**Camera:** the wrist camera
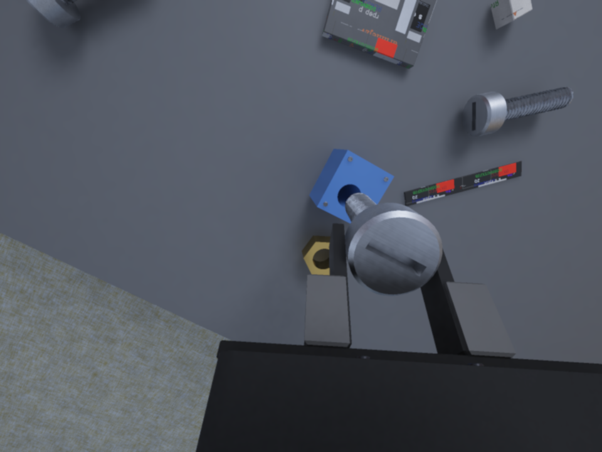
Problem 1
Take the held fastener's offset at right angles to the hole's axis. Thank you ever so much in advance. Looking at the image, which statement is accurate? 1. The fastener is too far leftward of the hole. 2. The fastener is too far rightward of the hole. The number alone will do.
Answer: 1

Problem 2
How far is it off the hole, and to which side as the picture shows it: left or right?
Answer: 4 mm to the left

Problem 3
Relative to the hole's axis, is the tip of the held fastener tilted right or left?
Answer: Right

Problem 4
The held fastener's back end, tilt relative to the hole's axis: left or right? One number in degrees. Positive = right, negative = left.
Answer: -8

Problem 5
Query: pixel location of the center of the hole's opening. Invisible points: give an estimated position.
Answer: [349, 196]

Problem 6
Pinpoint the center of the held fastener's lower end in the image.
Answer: [358, 205]

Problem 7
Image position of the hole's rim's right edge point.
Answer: [361, 196]

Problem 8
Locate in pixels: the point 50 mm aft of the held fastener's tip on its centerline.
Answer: [373, 226]

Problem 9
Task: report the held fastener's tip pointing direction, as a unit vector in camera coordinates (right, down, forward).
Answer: [0.04, -0.30, 0.95]

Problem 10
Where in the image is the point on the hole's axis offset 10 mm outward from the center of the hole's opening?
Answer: [352, 198]

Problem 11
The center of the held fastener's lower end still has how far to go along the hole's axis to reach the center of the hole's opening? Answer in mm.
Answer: Unclear at this size: about 31 to 56 mm. A closer look would help.

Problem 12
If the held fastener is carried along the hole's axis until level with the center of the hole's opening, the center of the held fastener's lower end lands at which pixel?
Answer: [345, 196]

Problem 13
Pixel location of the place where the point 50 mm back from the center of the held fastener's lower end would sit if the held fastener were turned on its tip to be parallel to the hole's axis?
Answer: [385, 226]

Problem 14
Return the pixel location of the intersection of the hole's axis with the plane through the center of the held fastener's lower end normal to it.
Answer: [362, 205]
